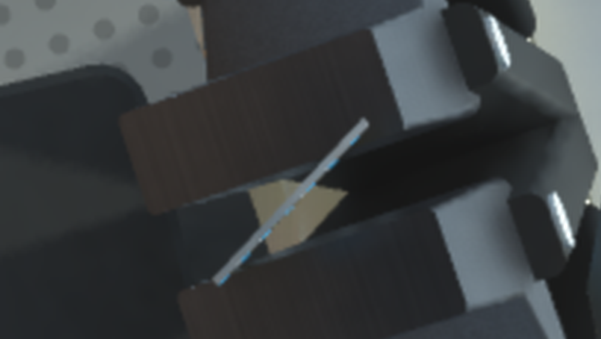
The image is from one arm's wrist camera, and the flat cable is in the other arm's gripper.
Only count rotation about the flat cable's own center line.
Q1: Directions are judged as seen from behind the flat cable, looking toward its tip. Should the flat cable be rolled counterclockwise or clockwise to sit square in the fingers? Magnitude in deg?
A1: counterclockwise, 28°

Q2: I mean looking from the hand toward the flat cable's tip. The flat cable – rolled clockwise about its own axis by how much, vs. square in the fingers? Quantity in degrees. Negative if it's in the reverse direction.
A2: 28
